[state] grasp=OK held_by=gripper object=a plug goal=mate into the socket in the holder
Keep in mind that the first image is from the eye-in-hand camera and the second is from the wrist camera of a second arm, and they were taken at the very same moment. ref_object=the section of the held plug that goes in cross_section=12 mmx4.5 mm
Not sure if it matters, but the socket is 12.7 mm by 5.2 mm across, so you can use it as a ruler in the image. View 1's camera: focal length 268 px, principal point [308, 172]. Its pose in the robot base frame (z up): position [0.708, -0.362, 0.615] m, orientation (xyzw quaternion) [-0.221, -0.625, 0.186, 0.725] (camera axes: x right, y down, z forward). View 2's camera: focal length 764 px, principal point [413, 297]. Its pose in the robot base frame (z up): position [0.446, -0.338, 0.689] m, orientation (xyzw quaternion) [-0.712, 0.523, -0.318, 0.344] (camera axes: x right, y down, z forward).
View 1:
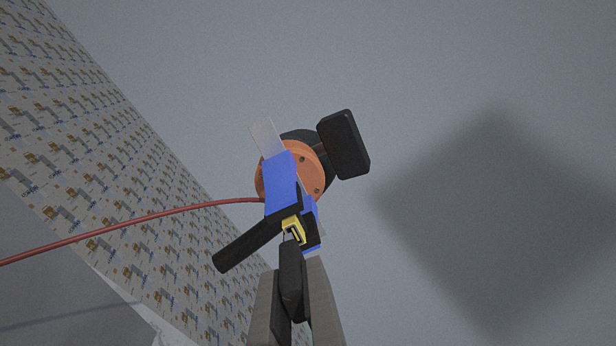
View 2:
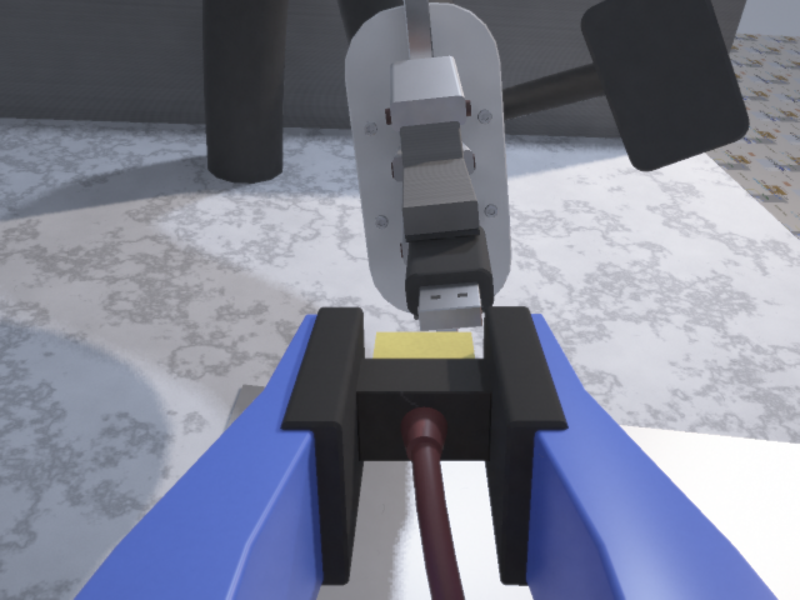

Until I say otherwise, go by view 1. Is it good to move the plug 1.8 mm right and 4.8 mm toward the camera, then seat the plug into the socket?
Not yet. That move goes the wrong way. Roll the plug 5° counterclockwise, as seen from its back end. Move the plug 1.8 mm right and 4.8 mm away from the camera. Then push it straight in.

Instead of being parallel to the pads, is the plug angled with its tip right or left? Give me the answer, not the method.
Left
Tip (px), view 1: [291, 242]
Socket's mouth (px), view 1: [294, 235]
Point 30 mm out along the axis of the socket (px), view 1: [296, 267]
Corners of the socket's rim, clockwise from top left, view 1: [285, 229], [293, 225], [302, 242], [294, 245]
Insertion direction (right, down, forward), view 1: [-0.08, -0.30, 0.95]
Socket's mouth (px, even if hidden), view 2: [423, 353]
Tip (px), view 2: [450, 319]
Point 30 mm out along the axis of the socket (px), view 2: [423, 290]
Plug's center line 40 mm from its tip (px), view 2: [448, 246]
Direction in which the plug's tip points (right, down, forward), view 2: [-0.03, 0.40, -0.91]
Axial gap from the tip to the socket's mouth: 14.7 mm
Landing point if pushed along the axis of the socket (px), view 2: [453, 353]
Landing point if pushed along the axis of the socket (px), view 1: [290, 229]

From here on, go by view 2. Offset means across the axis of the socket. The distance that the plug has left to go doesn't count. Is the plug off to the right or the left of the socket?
It's off to the right.

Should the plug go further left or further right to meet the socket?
left
